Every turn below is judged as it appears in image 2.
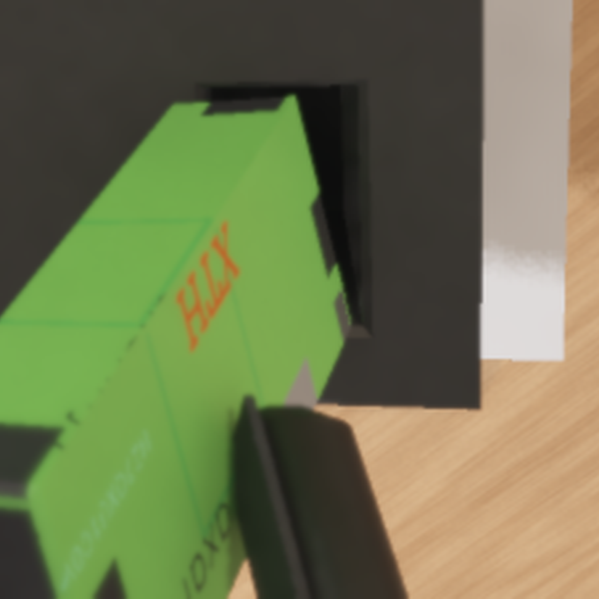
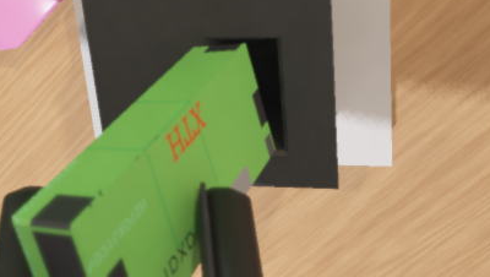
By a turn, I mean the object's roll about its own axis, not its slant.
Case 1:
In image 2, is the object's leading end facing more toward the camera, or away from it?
Away
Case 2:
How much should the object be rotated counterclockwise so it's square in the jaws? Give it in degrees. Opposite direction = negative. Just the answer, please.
-21
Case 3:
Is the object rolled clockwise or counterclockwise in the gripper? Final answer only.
Counterclockwise
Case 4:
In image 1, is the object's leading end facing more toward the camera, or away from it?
Away
